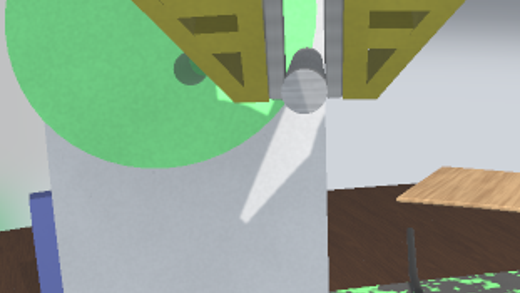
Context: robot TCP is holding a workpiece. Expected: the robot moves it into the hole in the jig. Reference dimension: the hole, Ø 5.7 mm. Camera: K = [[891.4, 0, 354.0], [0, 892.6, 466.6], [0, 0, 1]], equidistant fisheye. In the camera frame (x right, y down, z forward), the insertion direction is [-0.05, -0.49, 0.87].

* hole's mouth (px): x=190, y=68
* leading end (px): x=307, y=62
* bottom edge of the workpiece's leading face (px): x=307, y=77
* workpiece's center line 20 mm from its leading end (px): x=306, y=71
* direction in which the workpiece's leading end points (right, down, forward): [-0.04, -0.50, 0.87]
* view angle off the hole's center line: 8°
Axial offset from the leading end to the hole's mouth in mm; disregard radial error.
Hard to tell from nearly end-on: roughly 0 to 4 mm. A look from the side would help.
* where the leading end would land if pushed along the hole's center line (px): x=307, y=61
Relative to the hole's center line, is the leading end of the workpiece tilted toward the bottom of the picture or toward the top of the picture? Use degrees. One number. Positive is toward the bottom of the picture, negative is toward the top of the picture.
0
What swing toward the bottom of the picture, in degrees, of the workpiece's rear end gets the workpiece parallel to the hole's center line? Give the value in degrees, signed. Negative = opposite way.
0
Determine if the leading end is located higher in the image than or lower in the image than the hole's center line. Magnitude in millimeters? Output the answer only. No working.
0 mm
